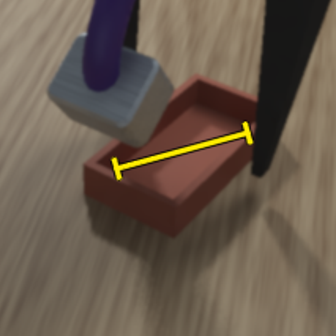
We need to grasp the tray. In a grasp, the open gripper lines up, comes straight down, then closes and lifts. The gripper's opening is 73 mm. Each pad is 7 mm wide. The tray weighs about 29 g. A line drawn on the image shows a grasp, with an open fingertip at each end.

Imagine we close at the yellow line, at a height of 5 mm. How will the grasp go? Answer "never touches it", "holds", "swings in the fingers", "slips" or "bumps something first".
bumps something first
